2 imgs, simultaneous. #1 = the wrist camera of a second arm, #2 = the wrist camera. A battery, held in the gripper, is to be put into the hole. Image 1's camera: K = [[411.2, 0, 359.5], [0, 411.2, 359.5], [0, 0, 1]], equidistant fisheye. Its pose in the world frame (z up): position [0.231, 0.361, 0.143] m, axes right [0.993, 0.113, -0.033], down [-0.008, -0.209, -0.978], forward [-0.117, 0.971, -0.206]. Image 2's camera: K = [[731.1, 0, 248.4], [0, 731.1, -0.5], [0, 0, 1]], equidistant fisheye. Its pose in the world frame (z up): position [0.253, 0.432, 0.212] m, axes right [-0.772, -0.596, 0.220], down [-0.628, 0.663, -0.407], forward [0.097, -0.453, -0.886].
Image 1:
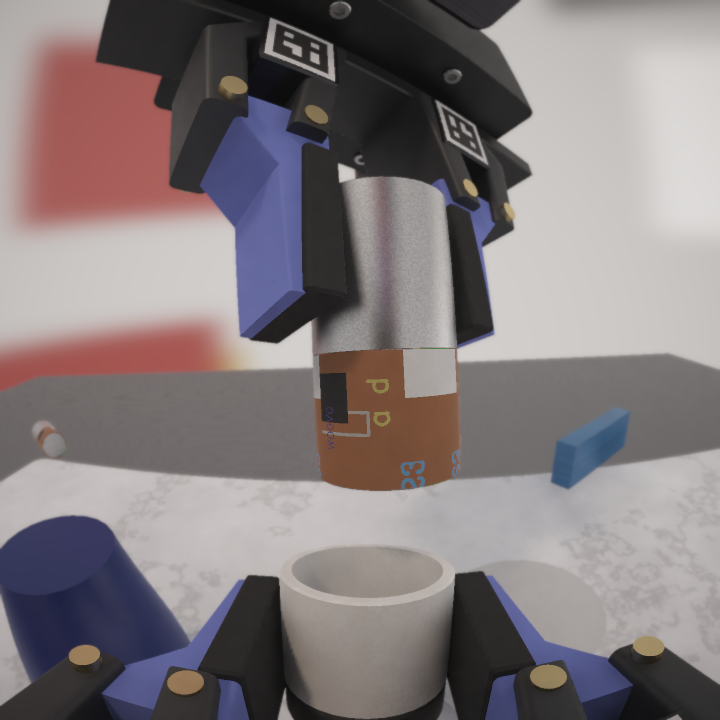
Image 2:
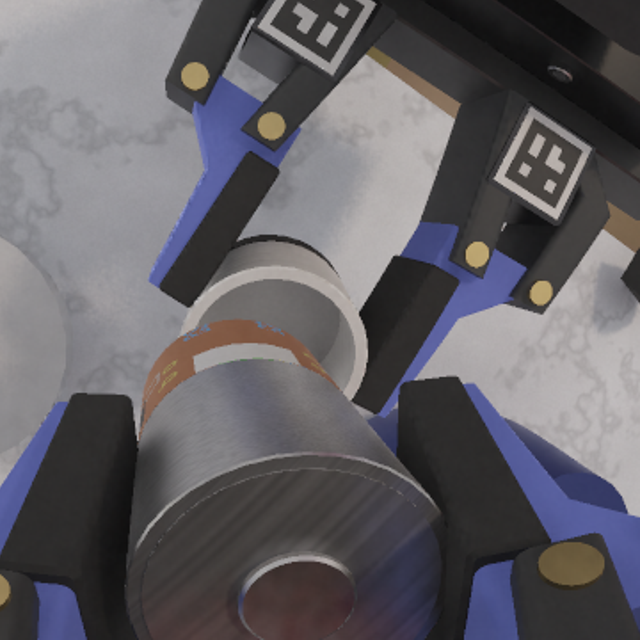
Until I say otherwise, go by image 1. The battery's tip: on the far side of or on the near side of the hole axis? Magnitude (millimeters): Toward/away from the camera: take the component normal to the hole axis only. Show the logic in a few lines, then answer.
Image 1: leading end at (389, 471), hole at (367, 567)
Image 2: leading end at (235, 405), hole at (272, 356)
Let g be the gap along the axis, d the offset away from image 1's camera, and s the offset to the right in image 1
s ≈ 3.7 mm
In image 1 it looks 17.7 mm out along the axis: 0.94 g + 0.35 d - 0.01 s = 17.7
In image 2 it looks -5.7 mm across the axis (right is positive): -0.64 d - 0.76 s = -5.7
Solving: g = 17.2 mm, d = 4.5 mm
Final answer: far side, 4.5 mm

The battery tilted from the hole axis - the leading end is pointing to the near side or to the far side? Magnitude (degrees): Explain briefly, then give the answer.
If it were straight, the battery would be seen about 83° from end-on
It's seen about 76° from end-on
Its back end leans 83 - 76 = 7° to the near side, so its leading end points to the far side
Final answer: far side, 7°

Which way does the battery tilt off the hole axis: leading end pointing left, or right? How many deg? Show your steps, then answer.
Leading end at (389, 471)
50 mm back along its center line: (376, 205)
If it were straight, that would be at (388, 218)
The difference has a component of 11.9 px left
At about 5.06 px/mm, that's 11.9 / 5.06 = 2.4 mm
Its back end leans asin(2.4 / 50) = 3° that way, so its leading end points right
Final answer: right, 3°

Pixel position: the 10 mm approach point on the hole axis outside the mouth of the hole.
(368, 515)

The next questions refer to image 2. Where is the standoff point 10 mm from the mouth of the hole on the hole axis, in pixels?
(274, 378)

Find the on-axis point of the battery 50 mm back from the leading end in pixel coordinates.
(296, 595)

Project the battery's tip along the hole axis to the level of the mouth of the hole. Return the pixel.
(238, 365)

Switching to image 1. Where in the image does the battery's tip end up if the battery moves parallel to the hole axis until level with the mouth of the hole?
(388, 560)

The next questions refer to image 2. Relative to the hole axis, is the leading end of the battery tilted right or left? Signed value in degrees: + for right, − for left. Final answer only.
-7

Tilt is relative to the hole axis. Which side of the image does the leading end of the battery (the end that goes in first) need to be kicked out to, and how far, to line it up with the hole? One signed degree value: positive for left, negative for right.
-7°
